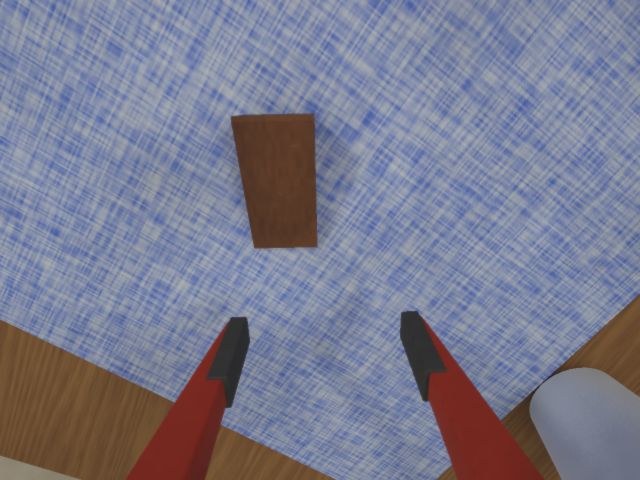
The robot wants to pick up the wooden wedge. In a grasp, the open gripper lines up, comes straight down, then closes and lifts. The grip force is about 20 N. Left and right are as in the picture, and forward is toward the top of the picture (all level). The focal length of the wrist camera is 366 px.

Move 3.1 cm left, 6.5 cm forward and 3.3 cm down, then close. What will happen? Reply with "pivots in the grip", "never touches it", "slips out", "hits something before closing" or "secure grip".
secure grip

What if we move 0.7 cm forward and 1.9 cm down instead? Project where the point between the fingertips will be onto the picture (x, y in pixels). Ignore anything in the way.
(323, 291)

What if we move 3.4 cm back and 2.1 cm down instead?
(323, 360)

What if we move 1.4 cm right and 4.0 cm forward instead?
(360, 238)

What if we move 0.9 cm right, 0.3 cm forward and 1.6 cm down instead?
(342, 301)

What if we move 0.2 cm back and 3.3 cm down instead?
(323, 294)

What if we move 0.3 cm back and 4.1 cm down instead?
(323, 288)
